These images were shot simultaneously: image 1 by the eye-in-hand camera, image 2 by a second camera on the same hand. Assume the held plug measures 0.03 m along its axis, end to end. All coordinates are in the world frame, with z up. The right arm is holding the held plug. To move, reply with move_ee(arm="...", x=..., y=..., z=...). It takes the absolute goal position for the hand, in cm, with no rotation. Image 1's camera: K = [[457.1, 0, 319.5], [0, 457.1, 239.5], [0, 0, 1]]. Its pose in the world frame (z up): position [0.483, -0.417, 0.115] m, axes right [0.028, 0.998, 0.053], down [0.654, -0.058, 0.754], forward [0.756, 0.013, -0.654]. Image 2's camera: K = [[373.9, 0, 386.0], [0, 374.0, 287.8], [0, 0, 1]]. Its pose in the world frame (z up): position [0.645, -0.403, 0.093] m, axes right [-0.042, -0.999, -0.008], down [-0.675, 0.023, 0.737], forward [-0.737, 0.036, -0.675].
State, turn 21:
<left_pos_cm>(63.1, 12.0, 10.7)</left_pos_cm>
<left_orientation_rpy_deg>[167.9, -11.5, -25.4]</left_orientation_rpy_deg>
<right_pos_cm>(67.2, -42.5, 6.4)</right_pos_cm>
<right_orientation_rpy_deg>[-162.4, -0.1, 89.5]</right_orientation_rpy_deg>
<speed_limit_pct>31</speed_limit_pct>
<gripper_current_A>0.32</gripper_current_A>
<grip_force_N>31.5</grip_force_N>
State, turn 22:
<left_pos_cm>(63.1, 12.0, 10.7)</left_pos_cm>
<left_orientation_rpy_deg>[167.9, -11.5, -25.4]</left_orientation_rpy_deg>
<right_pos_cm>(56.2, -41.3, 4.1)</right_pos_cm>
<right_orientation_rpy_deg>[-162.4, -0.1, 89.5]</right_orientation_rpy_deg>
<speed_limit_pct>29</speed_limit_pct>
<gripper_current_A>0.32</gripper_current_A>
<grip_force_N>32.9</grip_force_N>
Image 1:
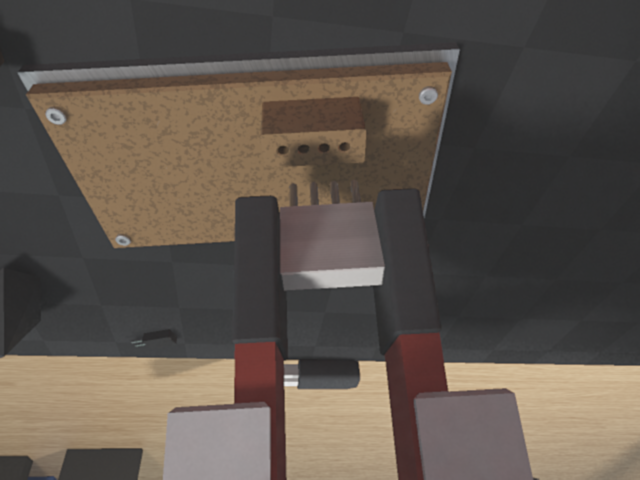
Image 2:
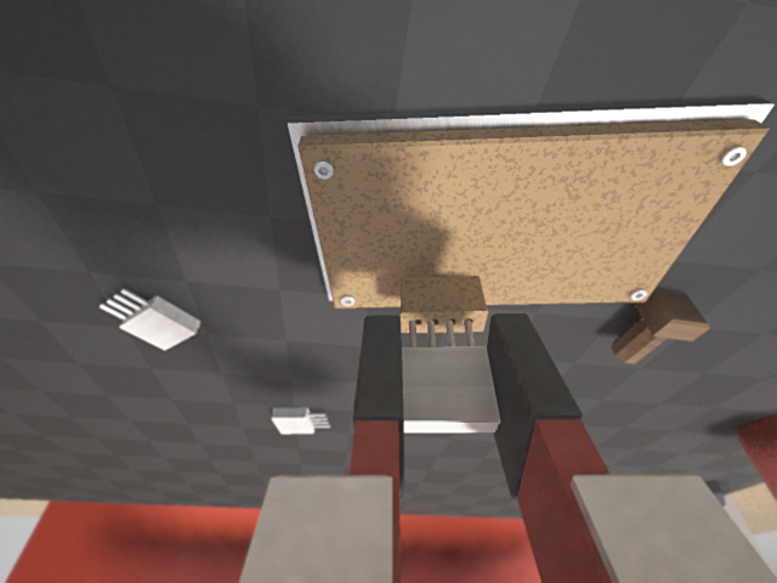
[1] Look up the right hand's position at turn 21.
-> (67.2, -42.5, 6.4)
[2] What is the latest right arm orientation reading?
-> [-162.4, -0.1, 89.5]
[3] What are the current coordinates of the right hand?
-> (56.2, -41.3, 4.1)
